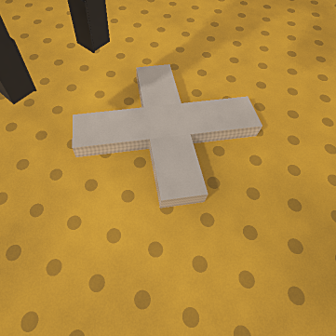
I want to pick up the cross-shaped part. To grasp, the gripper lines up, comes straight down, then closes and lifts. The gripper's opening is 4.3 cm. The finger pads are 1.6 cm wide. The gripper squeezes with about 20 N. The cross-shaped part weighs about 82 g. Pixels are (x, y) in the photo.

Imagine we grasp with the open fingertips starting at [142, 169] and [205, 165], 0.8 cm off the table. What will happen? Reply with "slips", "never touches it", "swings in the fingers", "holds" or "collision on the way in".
holds
